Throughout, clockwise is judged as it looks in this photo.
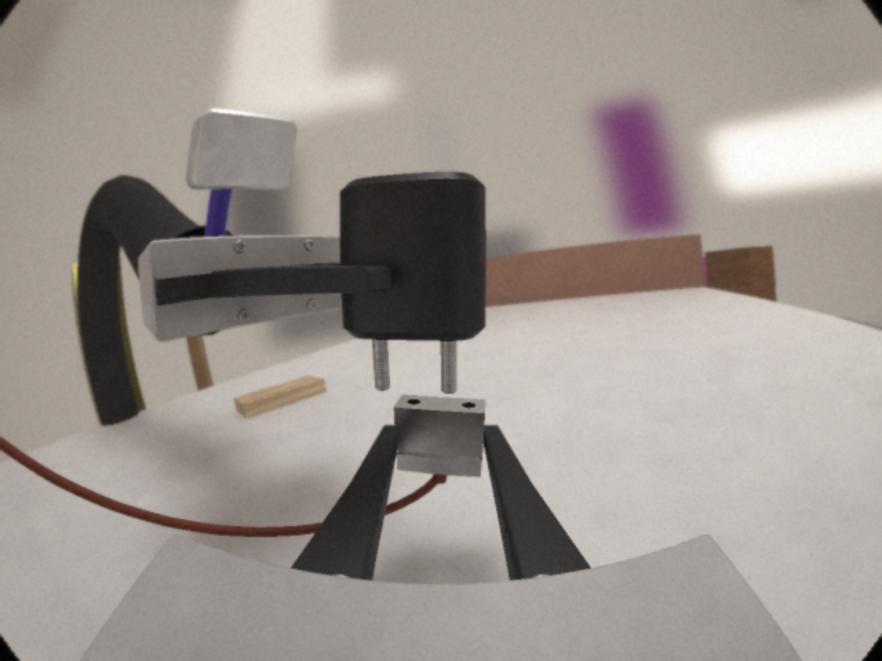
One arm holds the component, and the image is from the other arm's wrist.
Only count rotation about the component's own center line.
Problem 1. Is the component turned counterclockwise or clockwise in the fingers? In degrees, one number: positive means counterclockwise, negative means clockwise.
27

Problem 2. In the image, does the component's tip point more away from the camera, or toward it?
Away
